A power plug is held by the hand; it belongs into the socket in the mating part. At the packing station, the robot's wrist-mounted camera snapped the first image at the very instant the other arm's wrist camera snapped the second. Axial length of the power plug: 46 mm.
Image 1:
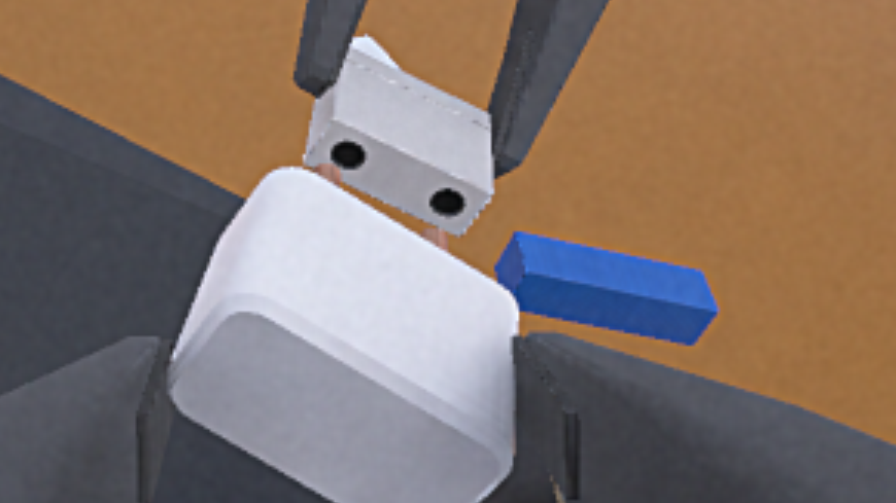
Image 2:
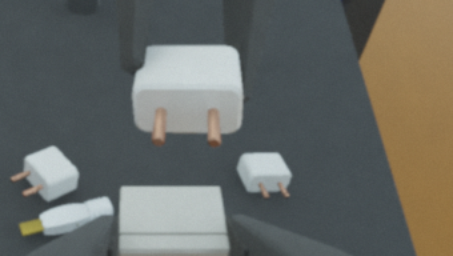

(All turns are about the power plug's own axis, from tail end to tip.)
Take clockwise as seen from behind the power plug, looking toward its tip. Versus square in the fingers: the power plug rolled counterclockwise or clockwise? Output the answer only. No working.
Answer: Clockwise
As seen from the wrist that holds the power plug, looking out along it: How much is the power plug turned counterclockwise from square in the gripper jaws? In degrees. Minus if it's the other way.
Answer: -30.2
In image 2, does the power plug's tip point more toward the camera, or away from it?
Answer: Toward
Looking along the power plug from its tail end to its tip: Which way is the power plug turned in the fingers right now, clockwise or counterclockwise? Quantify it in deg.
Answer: Clockwise, 30.2°
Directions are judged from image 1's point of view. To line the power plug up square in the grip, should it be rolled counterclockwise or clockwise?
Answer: Counterclockwise
